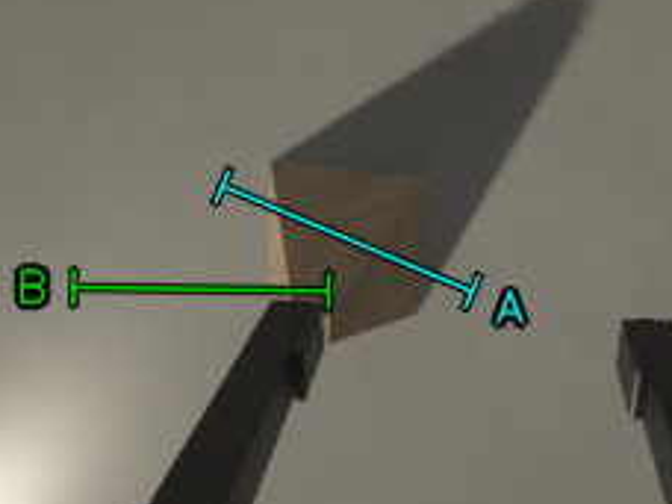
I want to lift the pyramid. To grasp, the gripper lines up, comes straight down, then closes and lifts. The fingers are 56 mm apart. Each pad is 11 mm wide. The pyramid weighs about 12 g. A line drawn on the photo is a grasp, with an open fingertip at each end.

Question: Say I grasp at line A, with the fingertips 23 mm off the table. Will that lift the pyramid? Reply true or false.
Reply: false
